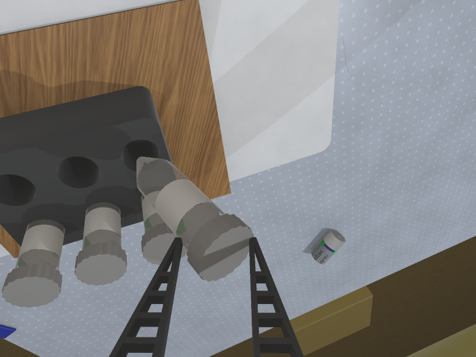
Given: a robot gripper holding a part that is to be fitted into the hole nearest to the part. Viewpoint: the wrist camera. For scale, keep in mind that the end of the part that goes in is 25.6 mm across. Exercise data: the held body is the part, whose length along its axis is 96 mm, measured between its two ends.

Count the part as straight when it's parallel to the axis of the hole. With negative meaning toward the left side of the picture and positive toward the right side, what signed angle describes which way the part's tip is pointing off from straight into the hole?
-20°

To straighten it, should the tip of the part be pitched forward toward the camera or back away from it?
The tip should be pitched forward toward the camera.

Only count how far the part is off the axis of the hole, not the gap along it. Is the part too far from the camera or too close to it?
Too close to the camera, by 7.9 mm.

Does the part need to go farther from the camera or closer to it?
Farther from the camera, by 7.9 mm.

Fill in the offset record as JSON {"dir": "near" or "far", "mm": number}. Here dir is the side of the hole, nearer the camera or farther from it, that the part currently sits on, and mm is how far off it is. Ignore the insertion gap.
{"dir": "near", "mm": 7.9}
